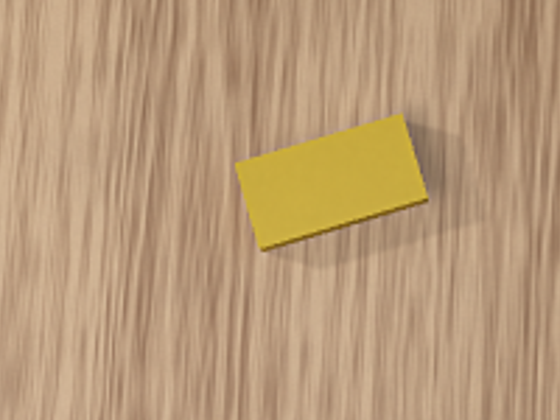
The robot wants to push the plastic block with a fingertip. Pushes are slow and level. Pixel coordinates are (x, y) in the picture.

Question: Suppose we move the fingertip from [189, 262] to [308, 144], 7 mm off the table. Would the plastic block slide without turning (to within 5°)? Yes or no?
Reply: No
